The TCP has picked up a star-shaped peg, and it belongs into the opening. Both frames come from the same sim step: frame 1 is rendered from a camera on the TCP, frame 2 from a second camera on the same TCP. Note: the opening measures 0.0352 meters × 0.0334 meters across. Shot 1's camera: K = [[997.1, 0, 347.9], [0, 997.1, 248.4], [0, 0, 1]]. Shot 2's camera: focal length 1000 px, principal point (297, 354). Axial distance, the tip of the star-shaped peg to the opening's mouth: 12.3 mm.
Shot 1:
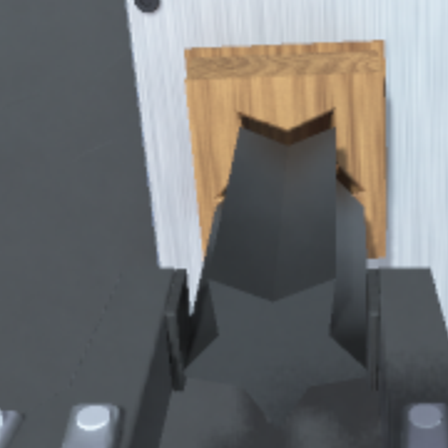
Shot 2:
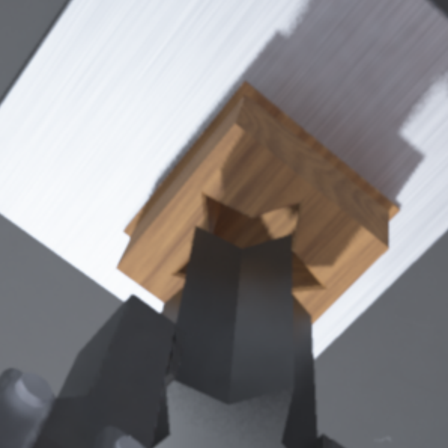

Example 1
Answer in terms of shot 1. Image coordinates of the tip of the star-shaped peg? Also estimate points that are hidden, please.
(289, 185)
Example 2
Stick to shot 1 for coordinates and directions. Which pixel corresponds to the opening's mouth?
(290, 173)
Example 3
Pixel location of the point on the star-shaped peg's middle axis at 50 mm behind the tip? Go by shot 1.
(278, 308)
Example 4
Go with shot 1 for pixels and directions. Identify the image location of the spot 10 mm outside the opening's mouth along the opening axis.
(289, 189)
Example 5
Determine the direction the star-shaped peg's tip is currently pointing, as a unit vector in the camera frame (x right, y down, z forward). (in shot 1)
[-0.01, -0.50, 0.86]
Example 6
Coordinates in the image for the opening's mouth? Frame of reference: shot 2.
(249, 258)
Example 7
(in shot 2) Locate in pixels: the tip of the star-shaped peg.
(239, 288)
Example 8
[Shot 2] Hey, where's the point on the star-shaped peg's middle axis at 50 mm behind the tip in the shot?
(228, 411)
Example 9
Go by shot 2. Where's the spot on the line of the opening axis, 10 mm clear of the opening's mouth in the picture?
(245, 278)
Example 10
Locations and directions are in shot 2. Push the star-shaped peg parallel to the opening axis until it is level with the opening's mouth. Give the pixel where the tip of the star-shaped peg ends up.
(245, 263)
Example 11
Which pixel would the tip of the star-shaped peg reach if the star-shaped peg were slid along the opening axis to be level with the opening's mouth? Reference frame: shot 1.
(289, 166)
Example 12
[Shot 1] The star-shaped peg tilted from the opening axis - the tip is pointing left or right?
Right
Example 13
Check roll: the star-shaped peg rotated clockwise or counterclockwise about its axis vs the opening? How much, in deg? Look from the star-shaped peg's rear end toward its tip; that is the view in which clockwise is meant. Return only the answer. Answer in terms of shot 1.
Clockwise, 2°
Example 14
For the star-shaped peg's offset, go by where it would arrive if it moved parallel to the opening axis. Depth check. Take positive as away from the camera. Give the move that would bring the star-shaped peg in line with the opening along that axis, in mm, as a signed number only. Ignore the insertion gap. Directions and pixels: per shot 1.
+1.7
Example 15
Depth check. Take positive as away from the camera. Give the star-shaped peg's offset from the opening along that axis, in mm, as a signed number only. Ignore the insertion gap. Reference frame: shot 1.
-1.7
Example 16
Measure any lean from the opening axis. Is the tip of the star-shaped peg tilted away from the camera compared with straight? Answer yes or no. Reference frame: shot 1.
no
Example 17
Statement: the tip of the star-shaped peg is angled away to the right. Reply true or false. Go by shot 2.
false
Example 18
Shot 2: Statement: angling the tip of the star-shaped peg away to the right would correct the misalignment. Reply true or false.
true
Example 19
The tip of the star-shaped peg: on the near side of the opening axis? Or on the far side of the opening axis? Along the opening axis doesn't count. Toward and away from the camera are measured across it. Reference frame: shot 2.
Far side
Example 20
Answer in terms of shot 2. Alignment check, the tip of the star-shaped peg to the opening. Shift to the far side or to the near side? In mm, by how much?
Near side, 1.6 mm
